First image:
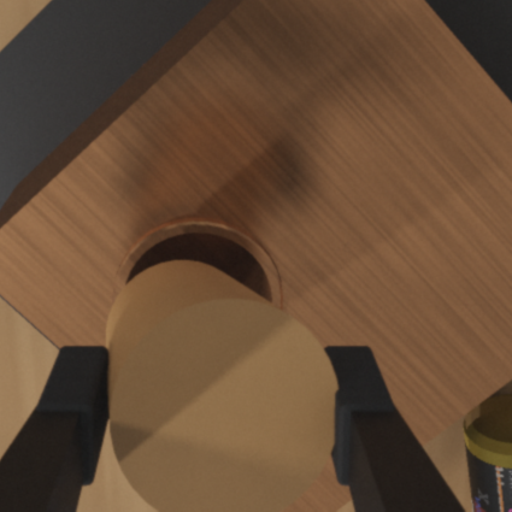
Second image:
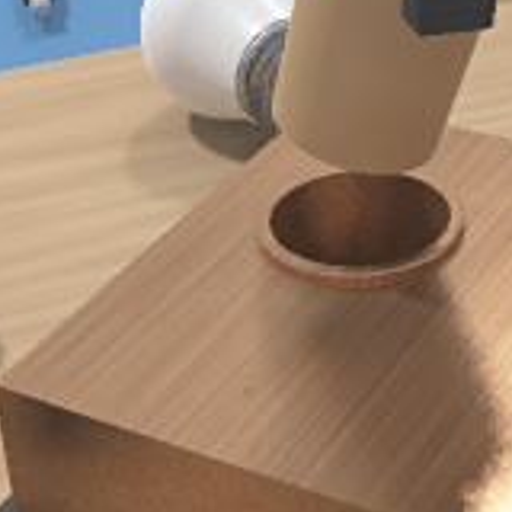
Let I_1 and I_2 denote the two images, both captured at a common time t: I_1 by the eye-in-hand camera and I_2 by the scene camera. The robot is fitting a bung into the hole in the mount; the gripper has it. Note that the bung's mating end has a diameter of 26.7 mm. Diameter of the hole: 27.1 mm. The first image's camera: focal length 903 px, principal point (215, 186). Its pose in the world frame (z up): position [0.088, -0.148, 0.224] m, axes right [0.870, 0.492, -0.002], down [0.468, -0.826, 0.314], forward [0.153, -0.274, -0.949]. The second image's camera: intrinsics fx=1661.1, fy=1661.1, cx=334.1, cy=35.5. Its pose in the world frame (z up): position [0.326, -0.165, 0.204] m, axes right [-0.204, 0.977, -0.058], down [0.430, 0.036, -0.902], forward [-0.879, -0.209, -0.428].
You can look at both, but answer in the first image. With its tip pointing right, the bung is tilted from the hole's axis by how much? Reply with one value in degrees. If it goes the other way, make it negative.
-9

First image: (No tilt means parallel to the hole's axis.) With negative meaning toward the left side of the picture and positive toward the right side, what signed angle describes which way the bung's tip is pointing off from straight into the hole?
-9°

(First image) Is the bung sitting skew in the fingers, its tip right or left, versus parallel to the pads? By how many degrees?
Left, 10 deg

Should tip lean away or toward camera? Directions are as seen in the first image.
toward

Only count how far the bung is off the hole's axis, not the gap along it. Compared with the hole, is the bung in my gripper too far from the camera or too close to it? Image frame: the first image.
It's too close to the camera.

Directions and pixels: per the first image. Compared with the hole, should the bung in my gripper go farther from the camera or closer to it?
It should go farther from the camera.
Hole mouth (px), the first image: (197, 302)
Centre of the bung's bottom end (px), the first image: (180, 334)
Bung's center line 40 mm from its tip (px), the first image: (223, 407)
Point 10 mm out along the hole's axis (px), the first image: (196, 327)
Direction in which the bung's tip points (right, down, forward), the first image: [-0.17, -0.07, 0.98]
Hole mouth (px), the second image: (359, 216)
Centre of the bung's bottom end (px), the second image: (355, 122)
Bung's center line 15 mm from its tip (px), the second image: (380, 36)
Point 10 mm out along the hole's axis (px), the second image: (356, 157)
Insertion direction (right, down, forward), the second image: [0.06, 0.90, 0.43]
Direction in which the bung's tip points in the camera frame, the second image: [-0.23, 0.84, 0.49]
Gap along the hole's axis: 14.3 mm
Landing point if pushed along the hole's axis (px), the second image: (360, 206)
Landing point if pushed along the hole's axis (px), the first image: (183, 297)

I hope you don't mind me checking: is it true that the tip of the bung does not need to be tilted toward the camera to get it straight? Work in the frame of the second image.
No

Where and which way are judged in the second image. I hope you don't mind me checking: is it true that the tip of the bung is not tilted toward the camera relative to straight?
Yes
